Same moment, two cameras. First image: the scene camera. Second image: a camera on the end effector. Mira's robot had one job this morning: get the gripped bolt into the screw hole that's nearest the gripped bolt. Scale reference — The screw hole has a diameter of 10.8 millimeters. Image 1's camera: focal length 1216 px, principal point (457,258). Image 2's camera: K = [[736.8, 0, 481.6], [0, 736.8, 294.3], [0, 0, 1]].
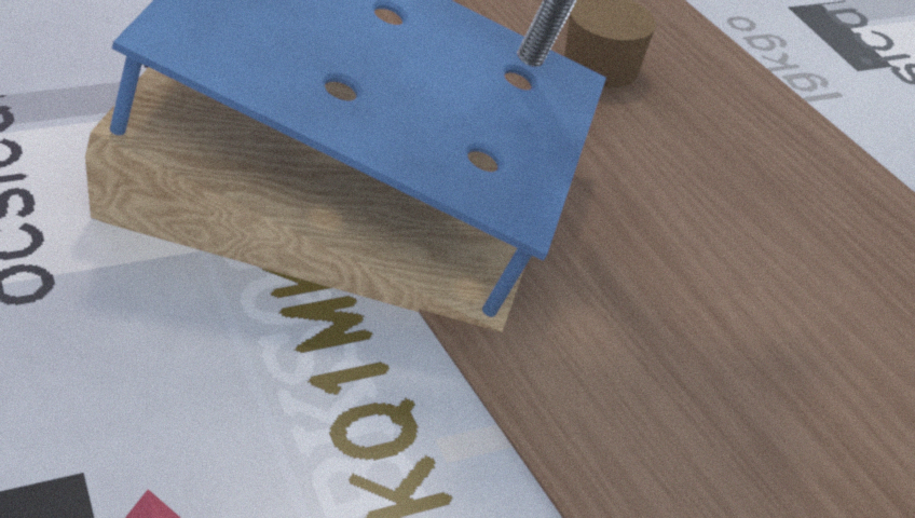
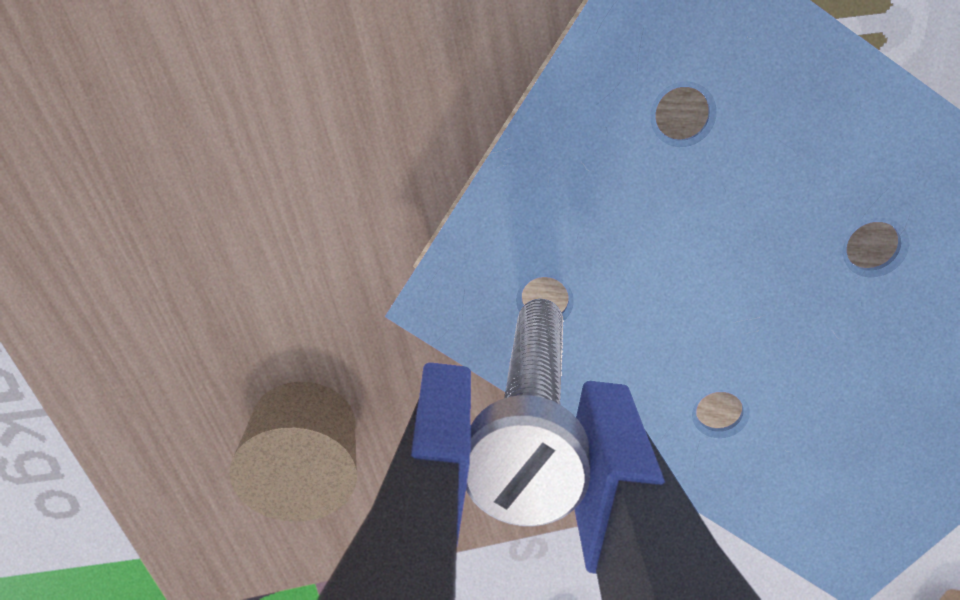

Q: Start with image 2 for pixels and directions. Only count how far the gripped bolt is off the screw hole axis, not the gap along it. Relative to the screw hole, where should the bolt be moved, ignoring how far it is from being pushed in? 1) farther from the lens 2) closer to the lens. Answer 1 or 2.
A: 2
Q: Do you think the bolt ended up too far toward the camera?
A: No
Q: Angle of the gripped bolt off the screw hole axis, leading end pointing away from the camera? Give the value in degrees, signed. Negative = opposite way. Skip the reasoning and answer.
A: 1
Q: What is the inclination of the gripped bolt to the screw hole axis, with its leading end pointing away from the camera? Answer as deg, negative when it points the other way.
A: 1
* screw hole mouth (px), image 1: (520,77)
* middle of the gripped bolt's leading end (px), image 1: (529,58)
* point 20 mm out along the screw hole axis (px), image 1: (543,32)
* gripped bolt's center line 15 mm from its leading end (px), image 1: (547,24)
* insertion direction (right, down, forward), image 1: [-0.36, 0.65, 0.67]
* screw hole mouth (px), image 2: (544,301)
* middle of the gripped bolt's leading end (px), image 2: (540,318)
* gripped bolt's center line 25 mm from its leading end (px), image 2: (535,370)
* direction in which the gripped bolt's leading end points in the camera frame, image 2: [0.11, -0.36, 0.93]
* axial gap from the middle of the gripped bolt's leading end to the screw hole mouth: 8 mm
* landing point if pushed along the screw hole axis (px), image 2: (542,304)
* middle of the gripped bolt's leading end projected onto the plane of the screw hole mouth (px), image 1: (520,75)
